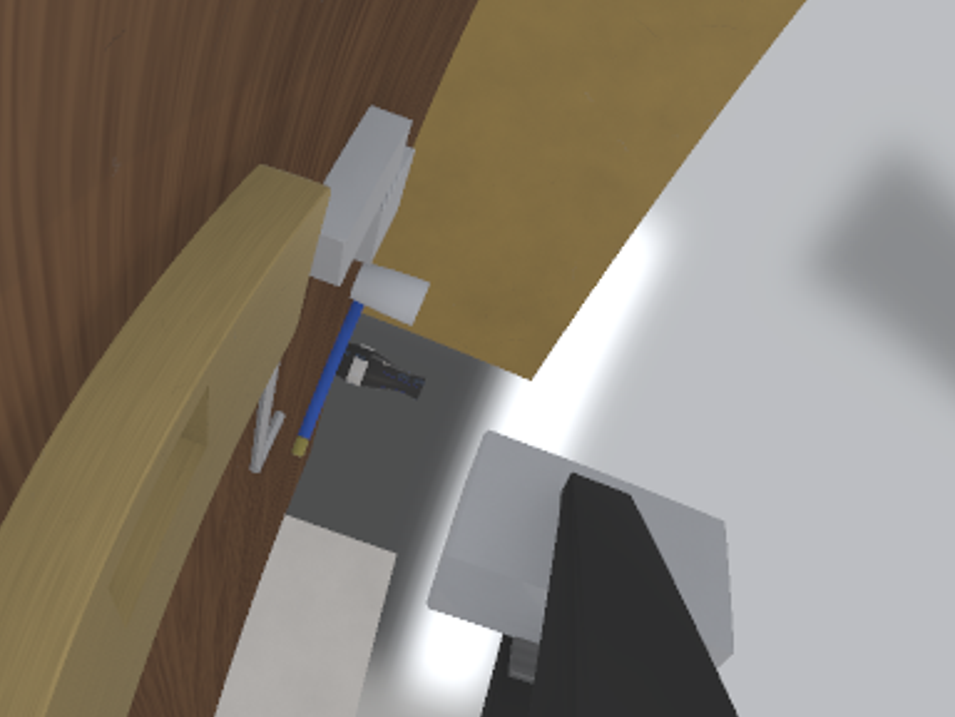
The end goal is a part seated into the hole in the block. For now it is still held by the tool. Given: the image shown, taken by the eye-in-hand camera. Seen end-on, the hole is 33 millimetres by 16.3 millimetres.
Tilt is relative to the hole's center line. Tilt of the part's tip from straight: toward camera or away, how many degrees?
Away, 8°
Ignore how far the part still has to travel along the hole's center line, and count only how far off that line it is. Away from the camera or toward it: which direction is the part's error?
Away from the camera.
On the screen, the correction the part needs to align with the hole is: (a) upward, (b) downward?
(b) downward
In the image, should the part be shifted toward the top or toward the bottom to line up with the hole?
Toward the bottom
